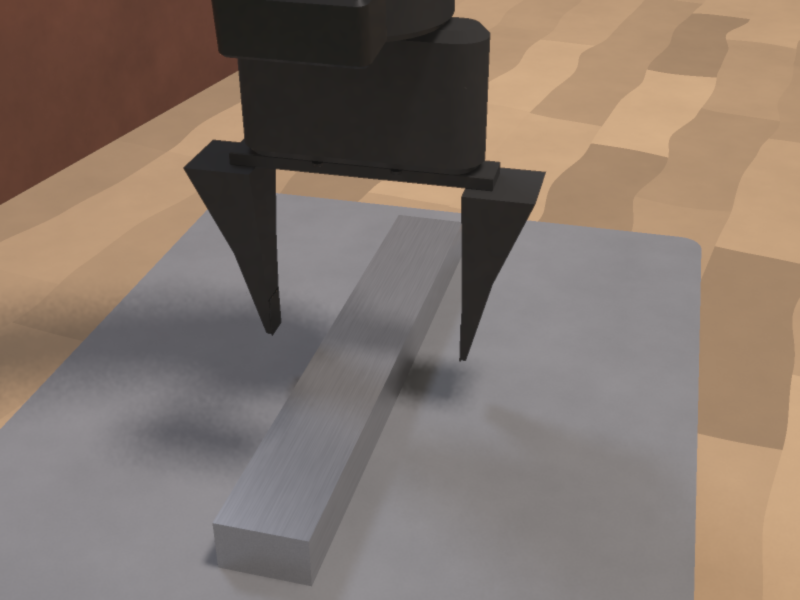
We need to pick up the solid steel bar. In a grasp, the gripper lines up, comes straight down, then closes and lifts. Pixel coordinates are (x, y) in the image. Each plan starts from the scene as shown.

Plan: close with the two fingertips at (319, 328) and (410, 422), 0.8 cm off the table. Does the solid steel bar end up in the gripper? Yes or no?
No

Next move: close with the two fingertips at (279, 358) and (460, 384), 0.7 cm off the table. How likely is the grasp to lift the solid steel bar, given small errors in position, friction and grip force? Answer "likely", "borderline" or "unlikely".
borderline

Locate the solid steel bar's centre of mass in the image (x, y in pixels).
(364, 360)
